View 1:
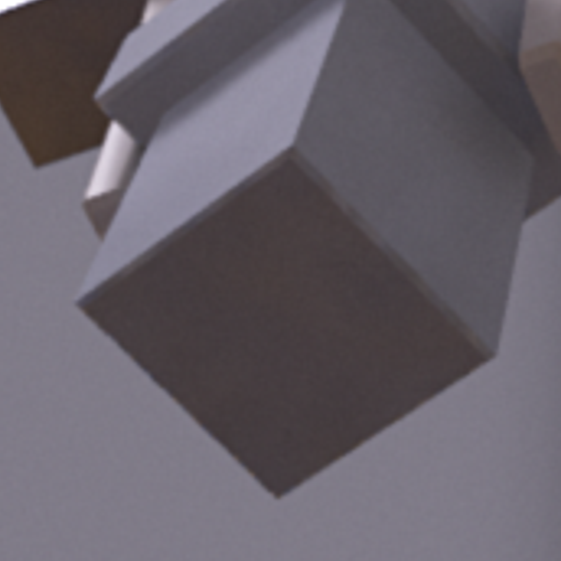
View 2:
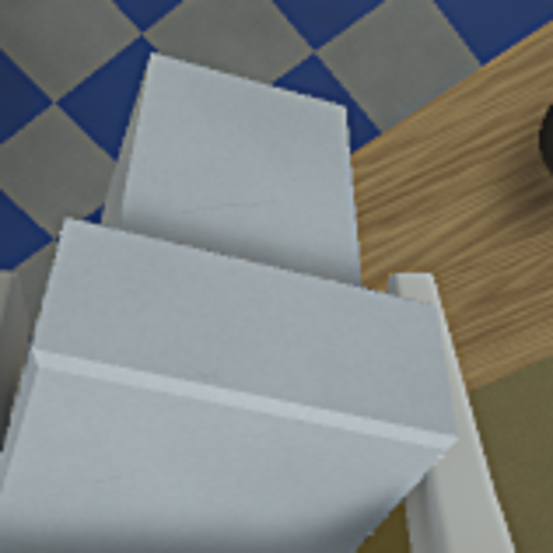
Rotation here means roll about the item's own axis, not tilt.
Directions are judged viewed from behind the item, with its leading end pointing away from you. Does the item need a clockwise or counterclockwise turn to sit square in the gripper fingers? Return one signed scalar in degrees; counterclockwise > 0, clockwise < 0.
18

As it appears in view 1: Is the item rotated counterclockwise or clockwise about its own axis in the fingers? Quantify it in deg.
Counterclockwise, 18°

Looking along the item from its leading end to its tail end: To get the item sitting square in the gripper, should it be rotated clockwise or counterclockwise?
Clockwise
